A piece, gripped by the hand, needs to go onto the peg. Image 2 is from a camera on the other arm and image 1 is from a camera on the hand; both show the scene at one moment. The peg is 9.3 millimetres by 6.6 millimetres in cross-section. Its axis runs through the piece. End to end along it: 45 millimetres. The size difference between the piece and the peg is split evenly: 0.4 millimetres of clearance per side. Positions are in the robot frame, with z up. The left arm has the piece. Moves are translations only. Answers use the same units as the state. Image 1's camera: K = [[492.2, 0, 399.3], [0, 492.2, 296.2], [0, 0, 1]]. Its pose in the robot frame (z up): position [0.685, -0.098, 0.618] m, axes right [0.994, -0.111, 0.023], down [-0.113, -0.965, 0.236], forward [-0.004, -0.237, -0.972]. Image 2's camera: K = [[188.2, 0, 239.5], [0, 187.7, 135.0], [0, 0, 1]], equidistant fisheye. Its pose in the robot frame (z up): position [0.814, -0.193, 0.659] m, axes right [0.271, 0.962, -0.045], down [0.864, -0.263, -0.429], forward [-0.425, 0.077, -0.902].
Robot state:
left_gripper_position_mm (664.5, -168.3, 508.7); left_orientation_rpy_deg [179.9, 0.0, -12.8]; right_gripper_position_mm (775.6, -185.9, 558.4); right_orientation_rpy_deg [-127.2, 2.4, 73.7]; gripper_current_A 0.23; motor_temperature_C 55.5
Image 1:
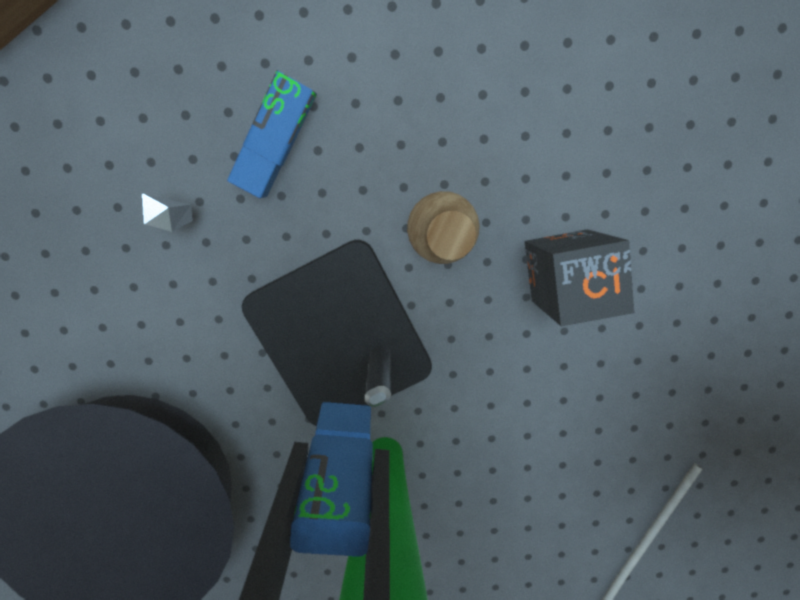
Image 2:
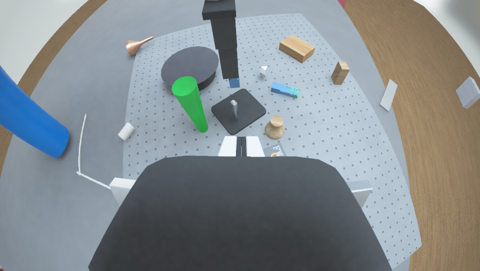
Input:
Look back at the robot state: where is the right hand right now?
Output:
(775.6, -185.9, 558.4)
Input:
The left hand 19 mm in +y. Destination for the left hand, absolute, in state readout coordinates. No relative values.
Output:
(664.5, -149.3, 508.7)
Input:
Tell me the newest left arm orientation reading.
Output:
[179.9, 0.0, -12.8]
